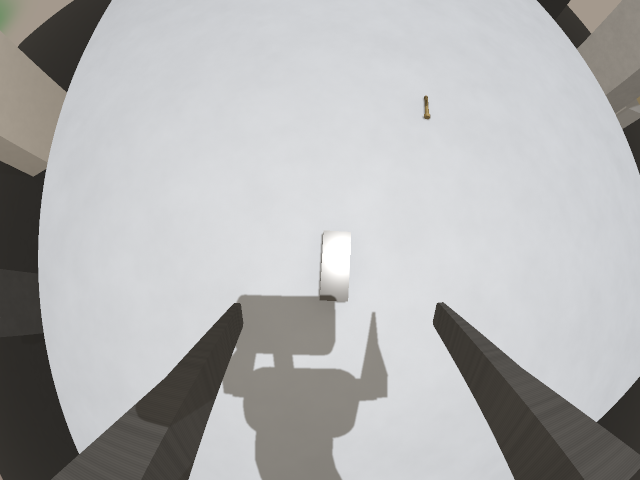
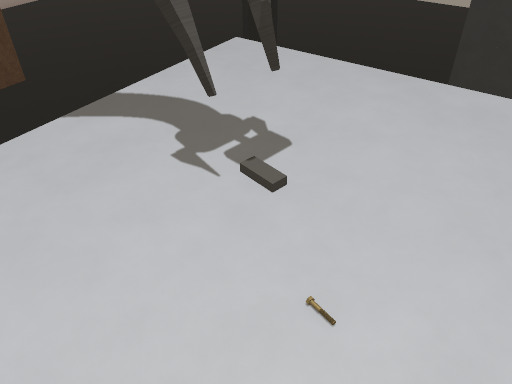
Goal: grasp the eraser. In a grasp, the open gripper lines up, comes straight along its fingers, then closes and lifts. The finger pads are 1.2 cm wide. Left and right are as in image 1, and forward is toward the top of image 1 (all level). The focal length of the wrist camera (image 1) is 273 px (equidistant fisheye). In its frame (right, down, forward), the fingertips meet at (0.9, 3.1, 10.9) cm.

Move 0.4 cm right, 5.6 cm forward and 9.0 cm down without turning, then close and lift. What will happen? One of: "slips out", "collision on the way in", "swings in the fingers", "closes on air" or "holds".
holds
